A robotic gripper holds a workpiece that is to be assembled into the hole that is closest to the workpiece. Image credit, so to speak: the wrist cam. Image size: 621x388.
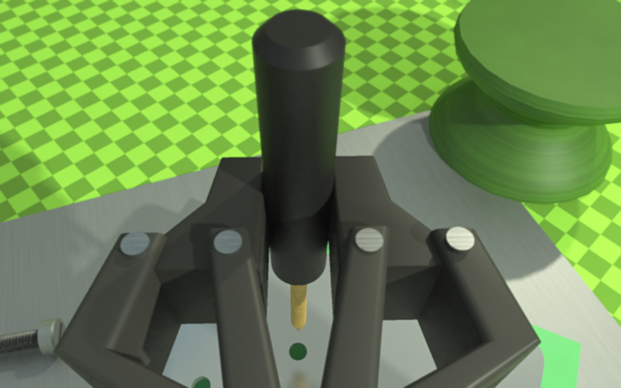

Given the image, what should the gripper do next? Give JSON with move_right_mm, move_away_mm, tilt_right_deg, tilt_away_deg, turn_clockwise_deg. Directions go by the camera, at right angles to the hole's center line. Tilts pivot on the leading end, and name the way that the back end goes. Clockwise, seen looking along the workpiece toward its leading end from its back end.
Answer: {"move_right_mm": -0.3, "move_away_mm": 0.5, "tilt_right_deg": 0, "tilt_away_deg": 0, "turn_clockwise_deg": 0}

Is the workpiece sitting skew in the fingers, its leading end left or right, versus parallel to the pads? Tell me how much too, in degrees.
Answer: left, 0.4 deg
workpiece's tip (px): [298, 329]
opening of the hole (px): [298, 351]
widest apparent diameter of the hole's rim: 18 px
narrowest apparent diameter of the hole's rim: 18 px
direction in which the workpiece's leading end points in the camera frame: [-0.02, 0.61, 0.79]
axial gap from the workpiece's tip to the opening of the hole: 19.8 mm
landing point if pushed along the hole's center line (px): [298, 352]
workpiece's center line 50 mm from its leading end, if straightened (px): [297, 242]
